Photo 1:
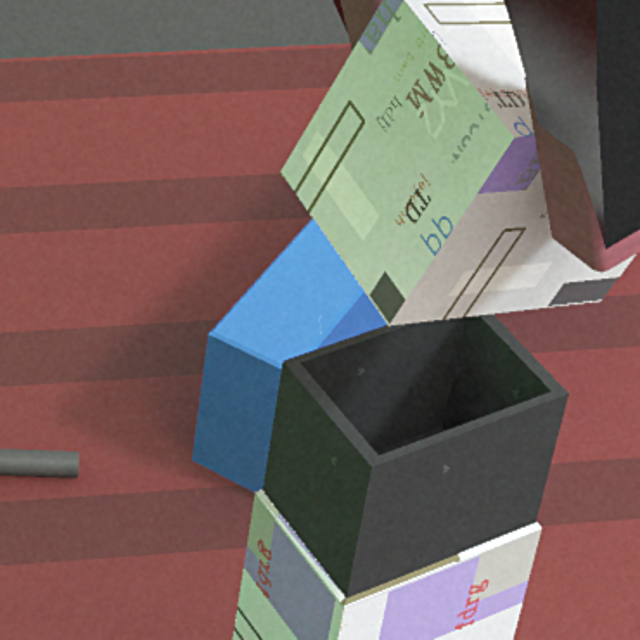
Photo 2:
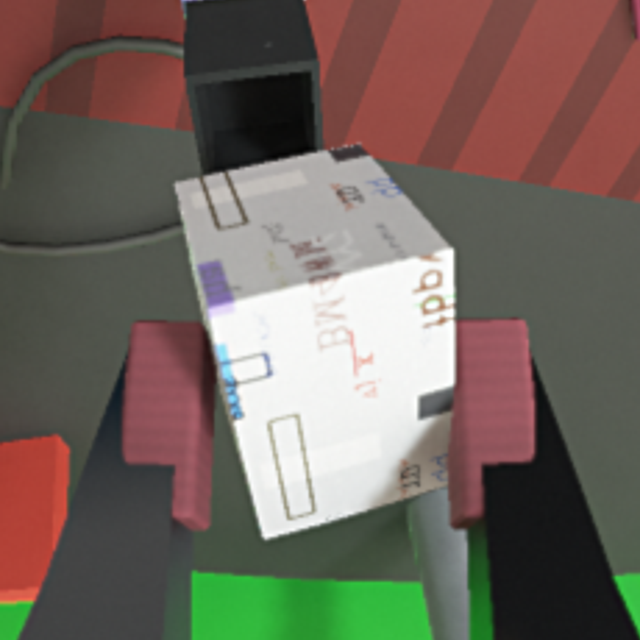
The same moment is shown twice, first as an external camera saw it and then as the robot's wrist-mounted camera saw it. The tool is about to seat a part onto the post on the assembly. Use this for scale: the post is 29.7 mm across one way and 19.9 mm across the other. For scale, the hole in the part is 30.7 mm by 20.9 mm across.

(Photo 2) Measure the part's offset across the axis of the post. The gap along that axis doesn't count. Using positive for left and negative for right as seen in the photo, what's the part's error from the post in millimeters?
-1.0 mm
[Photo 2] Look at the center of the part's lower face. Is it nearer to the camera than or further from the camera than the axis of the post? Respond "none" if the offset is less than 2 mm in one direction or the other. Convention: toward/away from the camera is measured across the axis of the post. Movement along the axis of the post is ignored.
Further
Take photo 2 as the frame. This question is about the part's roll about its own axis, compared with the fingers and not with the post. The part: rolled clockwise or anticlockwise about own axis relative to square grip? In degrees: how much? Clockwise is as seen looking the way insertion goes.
5° anticlockwise
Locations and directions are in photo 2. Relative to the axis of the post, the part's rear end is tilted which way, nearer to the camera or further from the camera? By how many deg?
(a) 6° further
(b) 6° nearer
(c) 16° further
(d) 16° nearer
d
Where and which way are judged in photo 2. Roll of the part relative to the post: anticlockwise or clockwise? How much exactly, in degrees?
0°
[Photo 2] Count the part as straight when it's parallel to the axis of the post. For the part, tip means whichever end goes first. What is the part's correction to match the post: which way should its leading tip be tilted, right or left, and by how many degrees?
Right, 9 degrees
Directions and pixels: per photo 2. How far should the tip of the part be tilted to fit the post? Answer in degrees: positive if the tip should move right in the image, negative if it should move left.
+9°
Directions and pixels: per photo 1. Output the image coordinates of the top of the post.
(425, 377)
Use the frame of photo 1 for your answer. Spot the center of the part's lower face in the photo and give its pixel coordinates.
(441, 238)
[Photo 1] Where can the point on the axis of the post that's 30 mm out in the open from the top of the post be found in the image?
(463, 193)
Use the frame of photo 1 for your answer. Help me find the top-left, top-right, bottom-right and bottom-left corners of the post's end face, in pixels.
(282, 360), (474, 294), (569, 393), (371, 467)
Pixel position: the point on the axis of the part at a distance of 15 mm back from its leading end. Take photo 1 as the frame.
(501, 147)
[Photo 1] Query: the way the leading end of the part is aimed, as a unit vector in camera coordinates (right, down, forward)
[-0.36, 0.75, 0.56]
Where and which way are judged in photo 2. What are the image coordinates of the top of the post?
(260, 146)
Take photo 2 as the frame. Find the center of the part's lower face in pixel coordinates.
(284, 274)
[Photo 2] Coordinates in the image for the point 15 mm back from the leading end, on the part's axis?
(313, 336)
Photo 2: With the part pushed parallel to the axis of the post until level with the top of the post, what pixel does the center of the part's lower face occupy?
(268, 159)
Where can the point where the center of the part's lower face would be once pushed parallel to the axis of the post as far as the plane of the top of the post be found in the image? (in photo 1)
(410, 389)
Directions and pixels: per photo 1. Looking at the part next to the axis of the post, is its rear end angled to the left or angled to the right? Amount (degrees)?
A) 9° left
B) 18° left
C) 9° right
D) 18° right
D
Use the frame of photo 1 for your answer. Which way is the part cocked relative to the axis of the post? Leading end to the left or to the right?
Left
